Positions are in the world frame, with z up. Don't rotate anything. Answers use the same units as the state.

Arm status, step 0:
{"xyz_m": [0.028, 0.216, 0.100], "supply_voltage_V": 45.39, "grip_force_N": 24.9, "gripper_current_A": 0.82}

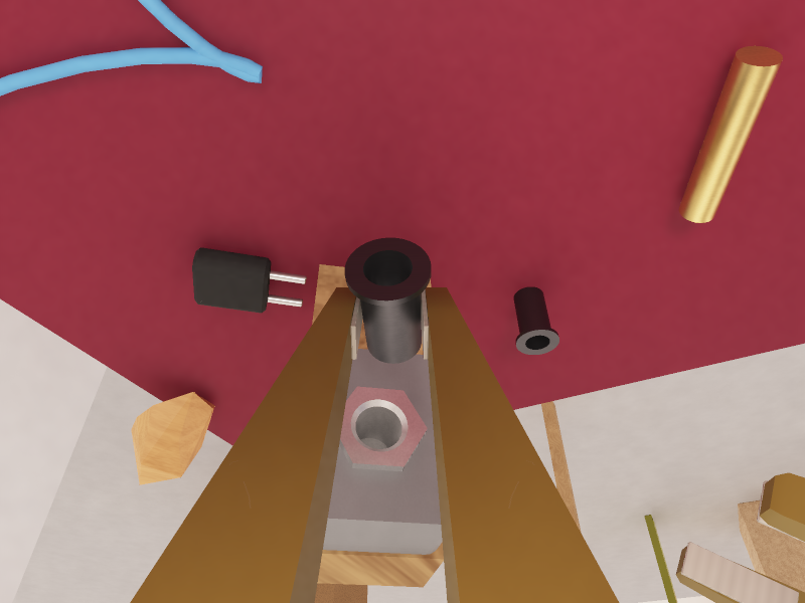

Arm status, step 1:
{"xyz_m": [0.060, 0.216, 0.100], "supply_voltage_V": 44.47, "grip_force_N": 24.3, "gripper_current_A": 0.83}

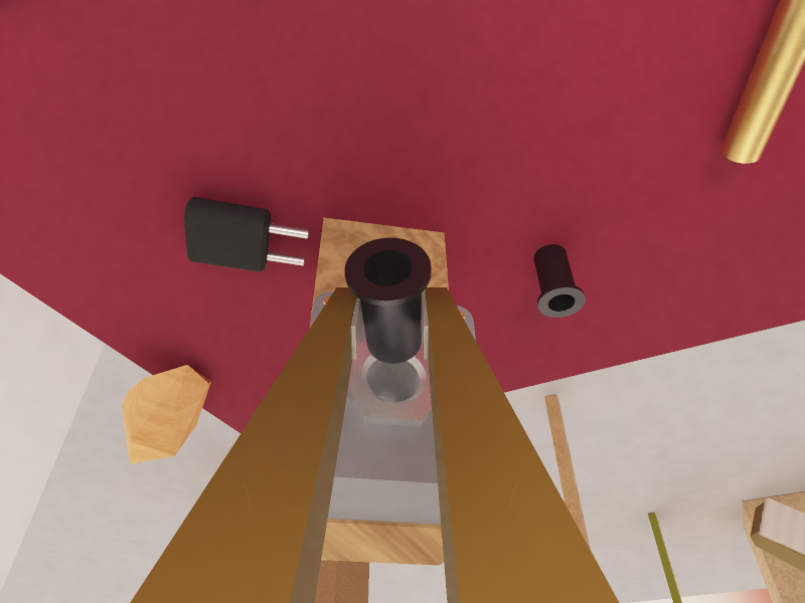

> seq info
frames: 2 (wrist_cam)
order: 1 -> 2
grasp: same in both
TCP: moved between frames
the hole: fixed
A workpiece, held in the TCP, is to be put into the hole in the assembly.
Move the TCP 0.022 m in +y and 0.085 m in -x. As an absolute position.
[-0.025, 0.238, 0.100]
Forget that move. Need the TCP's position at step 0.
[0.028, 0.216, 0.100]
